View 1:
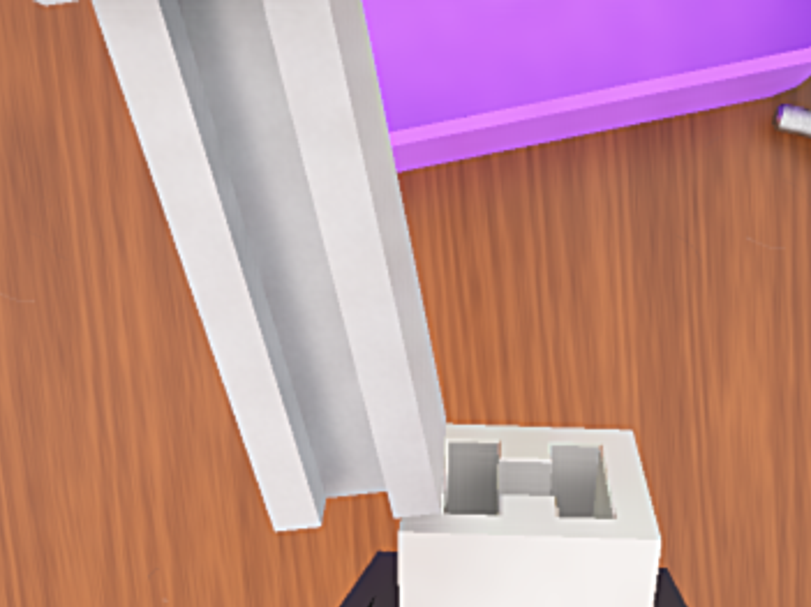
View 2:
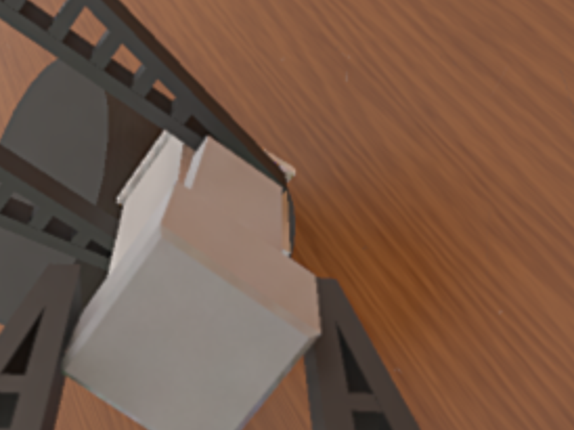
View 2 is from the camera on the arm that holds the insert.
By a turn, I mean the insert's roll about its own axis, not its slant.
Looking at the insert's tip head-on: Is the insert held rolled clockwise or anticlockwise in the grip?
Anticlockwise

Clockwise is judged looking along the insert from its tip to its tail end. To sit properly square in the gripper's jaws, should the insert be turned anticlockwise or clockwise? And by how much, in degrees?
32° clockwise

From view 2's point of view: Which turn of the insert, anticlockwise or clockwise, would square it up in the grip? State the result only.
Anticlockwise
